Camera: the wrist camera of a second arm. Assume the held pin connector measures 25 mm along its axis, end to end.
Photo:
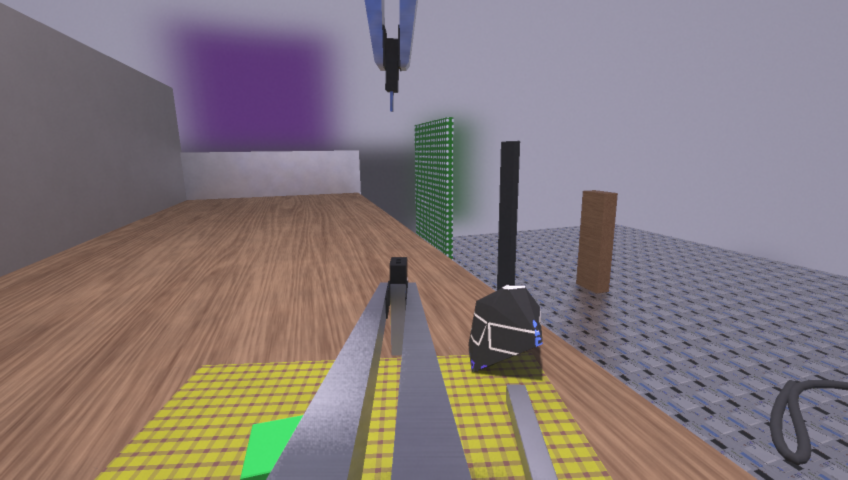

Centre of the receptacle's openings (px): (398, 261)
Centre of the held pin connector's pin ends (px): (391, 111)
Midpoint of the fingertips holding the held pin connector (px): (392, 69)
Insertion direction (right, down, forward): [0.00, 0.97, 0.26]
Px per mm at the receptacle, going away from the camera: 0.8
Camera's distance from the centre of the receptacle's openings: 16.1 cm
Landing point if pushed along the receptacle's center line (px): (394, 258)
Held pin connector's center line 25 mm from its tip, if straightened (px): (390, 41)

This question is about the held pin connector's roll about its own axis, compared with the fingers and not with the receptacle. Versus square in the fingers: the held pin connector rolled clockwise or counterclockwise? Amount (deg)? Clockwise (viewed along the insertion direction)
Hard to tell from this view: probably between 9.0° clockwise and 31.0° counterclockwise. A closer look or another angle would help.

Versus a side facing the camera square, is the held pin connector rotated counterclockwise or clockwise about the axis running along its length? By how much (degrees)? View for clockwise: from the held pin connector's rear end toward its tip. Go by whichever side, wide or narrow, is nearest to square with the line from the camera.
Can't tell exactly from this view: somewhere between 27.0° clockwise and 14.0° counterclockwise. I'd look again from closer, or from another side.

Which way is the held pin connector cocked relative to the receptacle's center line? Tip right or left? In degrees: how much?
Left, 2.3°

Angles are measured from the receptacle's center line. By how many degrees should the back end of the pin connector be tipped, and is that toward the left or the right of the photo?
2.3°, toward the left.

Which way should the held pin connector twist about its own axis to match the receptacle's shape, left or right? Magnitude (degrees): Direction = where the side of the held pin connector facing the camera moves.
Can't tell exactly from this view: probably between 16.0° left and 24.0° right. I'd look again from closer, or from another side.
